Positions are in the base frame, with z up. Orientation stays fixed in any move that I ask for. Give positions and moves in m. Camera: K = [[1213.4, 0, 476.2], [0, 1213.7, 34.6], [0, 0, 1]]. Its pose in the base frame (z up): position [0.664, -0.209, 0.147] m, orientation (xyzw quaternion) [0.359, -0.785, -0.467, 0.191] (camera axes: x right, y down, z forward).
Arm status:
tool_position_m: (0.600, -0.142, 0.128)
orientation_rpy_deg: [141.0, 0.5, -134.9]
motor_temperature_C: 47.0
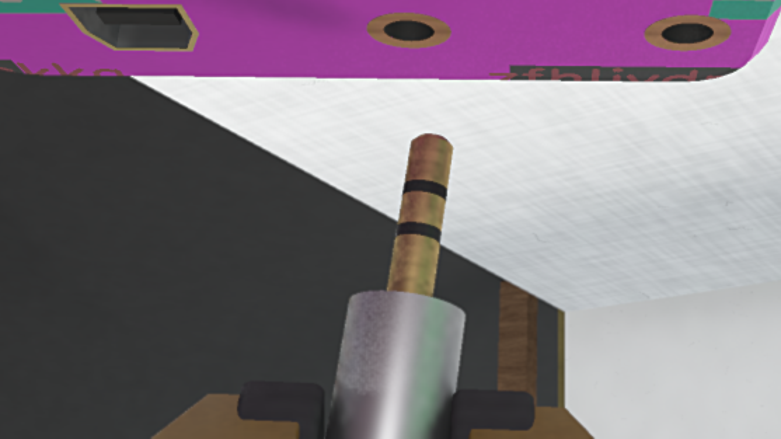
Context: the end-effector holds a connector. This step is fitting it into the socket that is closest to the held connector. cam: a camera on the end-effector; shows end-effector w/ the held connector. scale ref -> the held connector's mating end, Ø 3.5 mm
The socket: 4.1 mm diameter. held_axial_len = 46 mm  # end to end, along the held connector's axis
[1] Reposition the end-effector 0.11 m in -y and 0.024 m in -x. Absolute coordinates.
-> (0.576, -0.252, 0.128)
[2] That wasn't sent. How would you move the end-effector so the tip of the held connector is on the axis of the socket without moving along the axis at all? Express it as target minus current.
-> (0.005, -0.001, 0.000)
